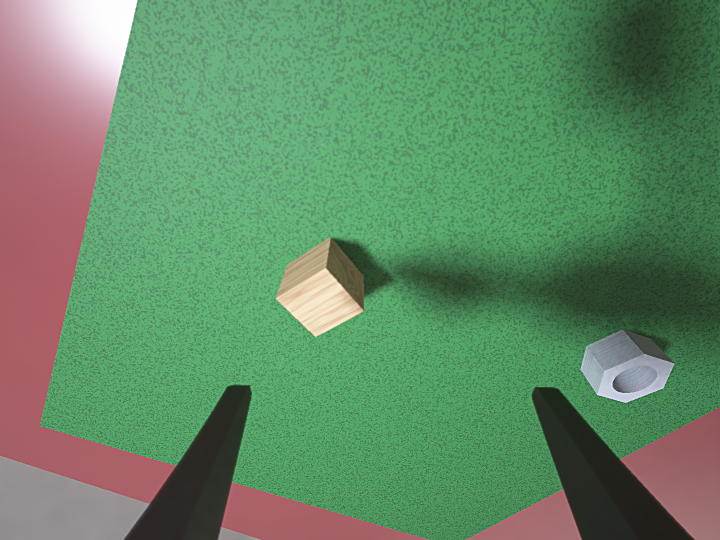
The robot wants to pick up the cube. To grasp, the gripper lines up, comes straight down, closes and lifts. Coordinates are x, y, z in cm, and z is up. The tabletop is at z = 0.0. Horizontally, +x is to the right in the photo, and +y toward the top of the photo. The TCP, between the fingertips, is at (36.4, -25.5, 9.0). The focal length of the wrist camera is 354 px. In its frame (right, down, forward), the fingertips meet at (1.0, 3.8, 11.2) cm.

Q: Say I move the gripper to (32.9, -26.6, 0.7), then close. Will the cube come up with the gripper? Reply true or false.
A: true

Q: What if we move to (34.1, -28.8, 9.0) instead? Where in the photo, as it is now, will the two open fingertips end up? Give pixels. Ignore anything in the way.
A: (203, 446) and (446, 448)

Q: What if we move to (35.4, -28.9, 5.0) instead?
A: (264, 363) and (456, 364)

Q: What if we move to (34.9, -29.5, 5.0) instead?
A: (255, 373) and (444, 375)
